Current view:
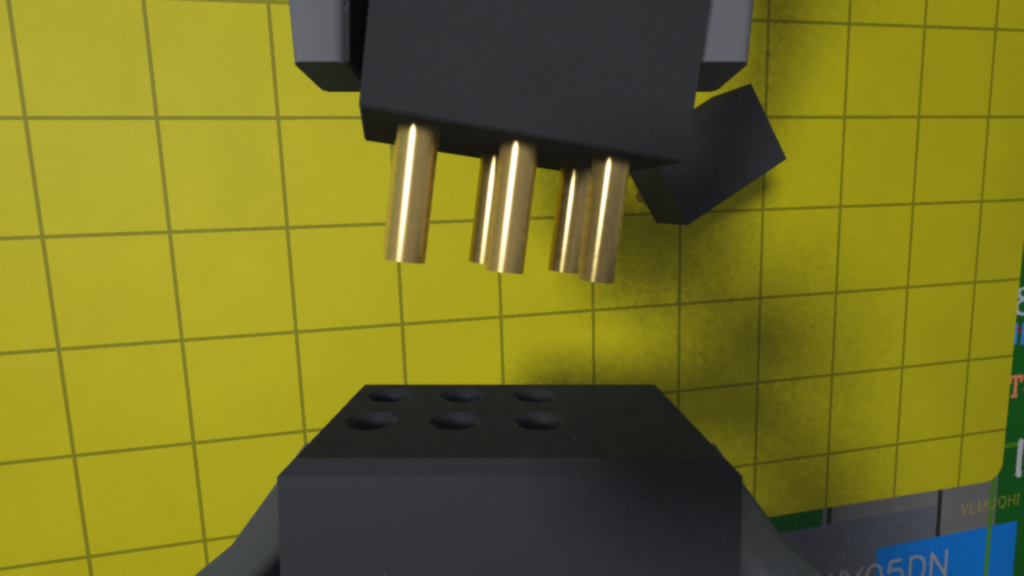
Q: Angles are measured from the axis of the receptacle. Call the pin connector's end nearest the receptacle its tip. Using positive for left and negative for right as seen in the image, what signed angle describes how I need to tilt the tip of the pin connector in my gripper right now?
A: -7.0°

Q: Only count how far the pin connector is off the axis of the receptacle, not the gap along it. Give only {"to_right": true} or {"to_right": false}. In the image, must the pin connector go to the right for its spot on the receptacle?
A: {"to_right": false}

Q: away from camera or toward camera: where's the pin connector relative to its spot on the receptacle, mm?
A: toward camera, 10.3 mm

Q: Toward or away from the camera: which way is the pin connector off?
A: Toward the camera
